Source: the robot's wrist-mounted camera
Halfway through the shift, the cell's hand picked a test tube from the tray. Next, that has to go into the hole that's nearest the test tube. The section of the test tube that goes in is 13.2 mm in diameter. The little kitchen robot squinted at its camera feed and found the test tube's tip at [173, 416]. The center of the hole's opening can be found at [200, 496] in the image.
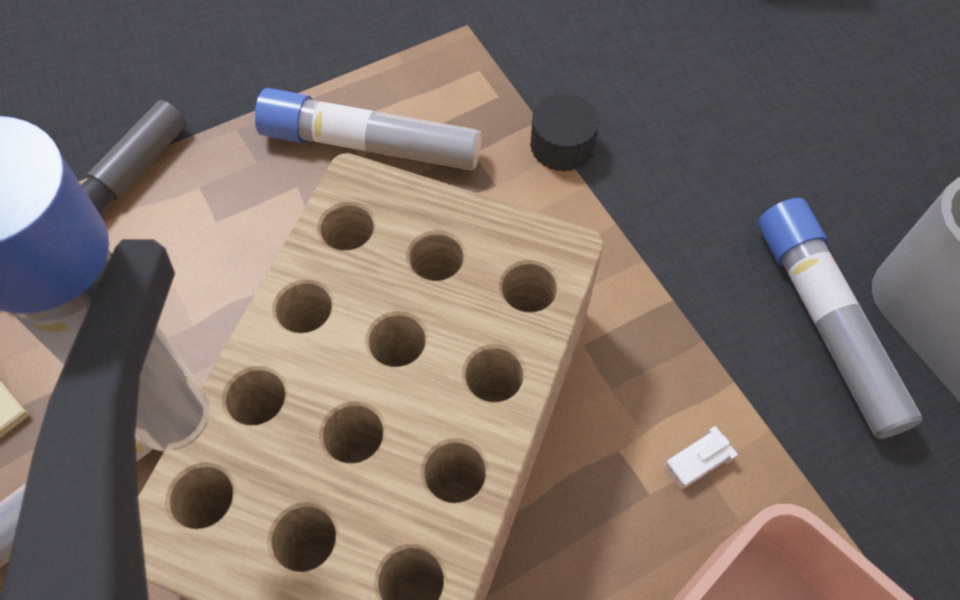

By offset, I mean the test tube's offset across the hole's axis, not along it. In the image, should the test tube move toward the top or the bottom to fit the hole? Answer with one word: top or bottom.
bottom
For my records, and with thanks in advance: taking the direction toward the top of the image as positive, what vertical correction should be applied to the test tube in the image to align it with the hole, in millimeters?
-3.7 mm
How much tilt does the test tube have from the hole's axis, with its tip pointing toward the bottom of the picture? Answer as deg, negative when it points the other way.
-1.1
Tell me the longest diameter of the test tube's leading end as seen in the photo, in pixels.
71
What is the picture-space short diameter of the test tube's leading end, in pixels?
60
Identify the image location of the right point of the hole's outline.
[232, 496]
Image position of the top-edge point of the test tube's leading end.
[178, 385]
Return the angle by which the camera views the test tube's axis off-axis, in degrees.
24.6
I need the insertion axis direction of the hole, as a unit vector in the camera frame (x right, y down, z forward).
[0.00, 0.47, 0.88]
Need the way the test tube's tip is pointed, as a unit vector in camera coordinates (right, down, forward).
[-0.06, 0.45, 0.89]
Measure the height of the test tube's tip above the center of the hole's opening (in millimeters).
41.4
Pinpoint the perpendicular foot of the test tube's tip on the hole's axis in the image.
[130, 436]
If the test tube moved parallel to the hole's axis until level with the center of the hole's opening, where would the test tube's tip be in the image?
[234, 480]
